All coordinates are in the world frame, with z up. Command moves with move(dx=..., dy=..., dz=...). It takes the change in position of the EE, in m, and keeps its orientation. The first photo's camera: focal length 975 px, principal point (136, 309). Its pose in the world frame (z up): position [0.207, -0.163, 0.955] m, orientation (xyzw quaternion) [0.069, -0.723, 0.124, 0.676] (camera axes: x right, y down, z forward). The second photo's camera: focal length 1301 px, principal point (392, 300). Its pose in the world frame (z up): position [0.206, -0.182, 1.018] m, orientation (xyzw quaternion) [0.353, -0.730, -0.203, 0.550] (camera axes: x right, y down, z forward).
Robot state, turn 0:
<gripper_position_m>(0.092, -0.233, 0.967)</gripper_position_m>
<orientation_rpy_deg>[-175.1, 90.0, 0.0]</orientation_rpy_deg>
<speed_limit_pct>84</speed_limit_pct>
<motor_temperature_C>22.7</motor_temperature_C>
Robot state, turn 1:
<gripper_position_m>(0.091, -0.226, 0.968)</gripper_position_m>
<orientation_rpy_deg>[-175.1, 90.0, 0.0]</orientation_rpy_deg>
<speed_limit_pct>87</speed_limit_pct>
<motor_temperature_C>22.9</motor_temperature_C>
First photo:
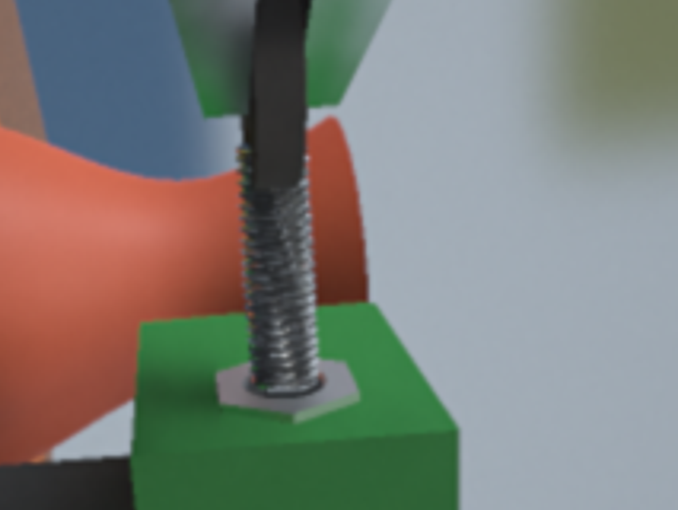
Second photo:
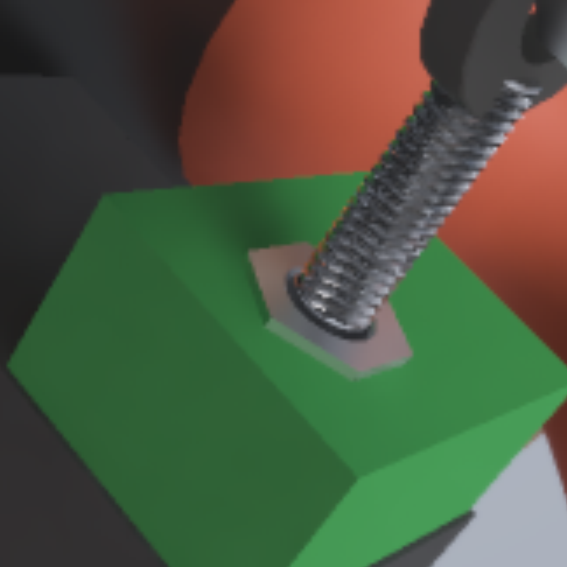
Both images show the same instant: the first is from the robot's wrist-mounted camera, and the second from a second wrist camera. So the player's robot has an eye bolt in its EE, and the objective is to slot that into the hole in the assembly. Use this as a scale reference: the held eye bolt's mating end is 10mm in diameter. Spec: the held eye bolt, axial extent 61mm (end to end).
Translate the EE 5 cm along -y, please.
move(dx=0.000, dy=-0.050, dz=0.000)
